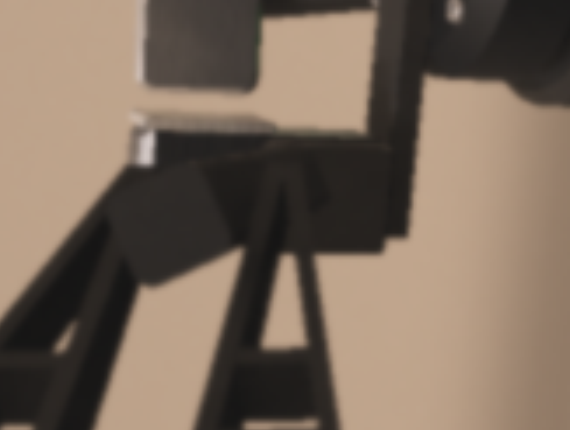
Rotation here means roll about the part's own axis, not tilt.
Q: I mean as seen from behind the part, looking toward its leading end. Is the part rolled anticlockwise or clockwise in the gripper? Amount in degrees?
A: 24.1° anticlockwise
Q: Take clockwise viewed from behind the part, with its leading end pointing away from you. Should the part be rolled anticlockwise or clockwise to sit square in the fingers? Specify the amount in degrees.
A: 24.1° clockwise
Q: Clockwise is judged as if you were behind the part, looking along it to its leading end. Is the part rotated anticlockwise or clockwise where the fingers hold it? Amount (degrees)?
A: 24.1° anticlockwise
